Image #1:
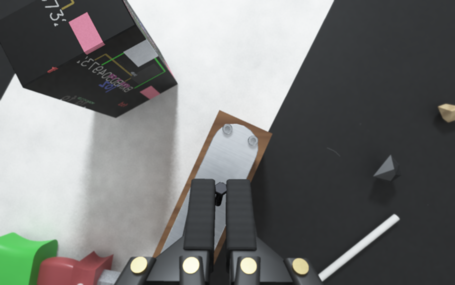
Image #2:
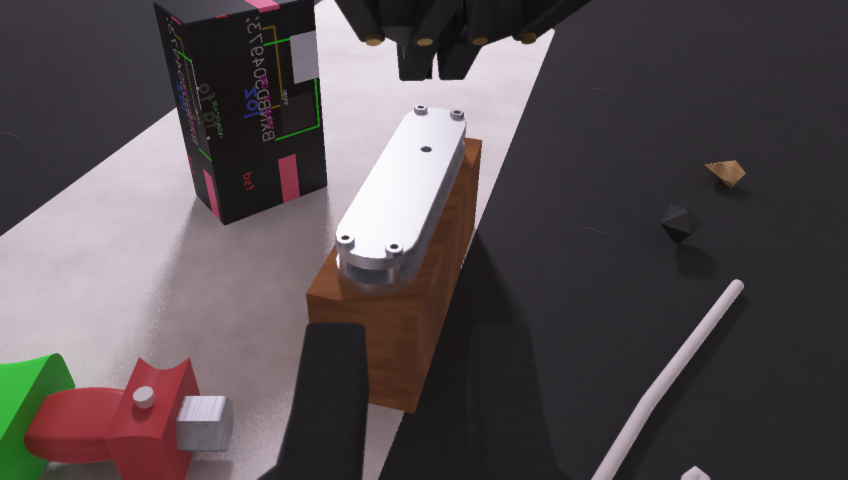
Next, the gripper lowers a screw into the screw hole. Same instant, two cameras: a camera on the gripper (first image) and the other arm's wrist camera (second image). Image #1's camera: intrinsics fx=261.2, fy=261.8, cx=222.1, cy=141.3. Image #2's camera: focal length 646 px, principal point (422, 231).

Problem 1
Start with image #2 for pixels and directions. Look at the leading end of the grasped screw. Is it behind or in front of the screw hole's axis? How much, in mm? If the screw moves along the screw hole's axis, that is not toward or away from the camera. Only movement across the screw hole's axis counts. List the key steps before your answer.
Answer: Tip at (428, 78), screw hole at (426, 149)
Gap along the axis ≈ 30.3 mm
Pushed straight in, it lands at (425, 154)
Its miss has a component of 5.4 px toward the viewer
Scale that way ≈ 1.34 px/mm
Offset = 5.4 / 1.34 = 4.0 mm
=> in front, 4.0 mm
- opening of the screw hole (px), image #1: (221, 186)
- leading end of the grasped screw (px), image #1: (217, 203)
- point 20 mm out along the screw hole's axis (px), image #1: (220, 191)
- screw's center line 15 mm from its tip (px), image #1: (220, 190)
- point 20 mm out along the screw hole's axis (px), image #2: (428, 101)
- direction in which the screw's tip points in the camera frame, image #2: [-0.04, 0.99, 0.12]
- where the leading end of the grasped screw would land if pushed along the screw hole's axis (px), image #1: (219, 193)
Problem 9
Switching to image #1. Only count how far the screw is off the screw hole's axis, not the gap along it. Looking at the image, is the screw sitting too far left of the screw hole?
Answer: Yes
